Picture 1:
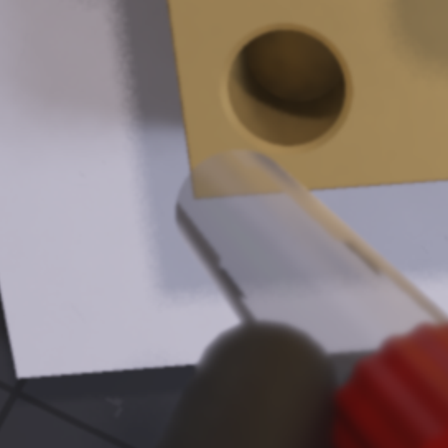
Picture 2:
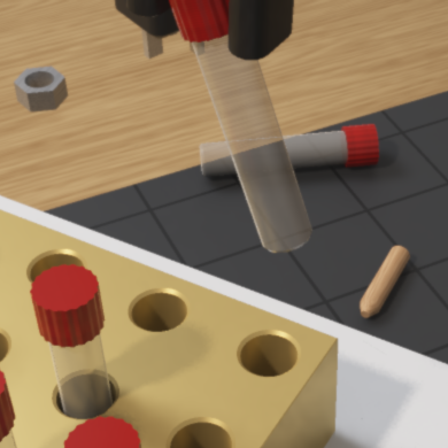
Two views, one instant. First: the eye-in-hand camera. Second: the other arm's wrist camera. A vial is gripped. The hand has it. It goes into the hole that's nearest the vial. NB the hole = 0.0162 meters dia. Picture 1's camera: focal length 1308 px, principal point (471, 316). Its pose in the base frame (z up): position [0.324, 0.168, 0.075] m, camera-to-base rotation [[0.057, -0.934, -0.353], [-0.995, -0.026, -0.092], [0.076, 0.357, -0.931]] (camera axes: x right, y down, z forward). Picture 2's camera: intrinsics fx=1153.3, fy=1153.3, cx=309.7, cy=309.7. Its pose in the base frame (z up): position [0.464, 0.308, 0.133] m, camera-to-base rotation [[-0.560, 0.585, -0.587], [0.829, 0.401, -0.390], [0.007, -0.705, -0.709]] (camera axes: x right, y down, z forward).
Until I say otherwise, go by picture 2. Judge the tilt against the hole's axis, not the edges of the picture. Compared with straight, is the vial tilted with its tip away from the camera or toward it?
It's tilted with its tip toward the camera.
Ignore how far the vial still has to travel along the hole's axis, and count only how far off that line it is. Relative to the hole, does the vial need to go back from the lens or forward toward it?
Forward toward the lens, 2 mm.
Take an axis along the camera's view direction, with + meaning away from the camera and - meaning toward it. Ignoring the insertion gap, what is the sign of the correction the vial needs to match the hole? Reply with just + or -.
-
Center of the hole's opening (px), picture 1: (286, 90)
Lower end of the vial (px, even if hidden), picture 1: (234, 207)
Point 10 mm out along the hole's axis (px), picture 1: (282, 105)
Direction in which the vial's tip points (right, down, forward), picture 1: [-0.39, -0.34, 0.86]
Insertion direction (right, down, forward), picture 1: [-0.08, -0.36, 0.93]
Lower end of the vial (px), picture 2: (288, 239)
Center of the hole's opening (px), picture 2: (268, 353)
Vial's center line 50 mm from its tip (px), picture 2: (228, 62)
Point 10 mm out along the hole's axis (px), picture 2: (268, 328)
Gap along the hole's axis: 0.040 m
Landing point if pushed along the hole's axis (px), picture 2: (289, 347)
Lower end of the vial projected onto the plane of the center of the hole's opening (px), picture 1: (261, 125)
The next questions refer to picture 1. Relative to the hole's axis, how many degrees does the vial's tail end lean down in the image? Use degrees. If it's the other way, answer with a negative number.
0
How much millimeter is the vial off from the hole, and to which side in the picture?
4 mm to the left
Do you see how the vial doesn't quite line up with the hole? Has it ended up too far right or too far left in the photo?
It's ended up too far left.
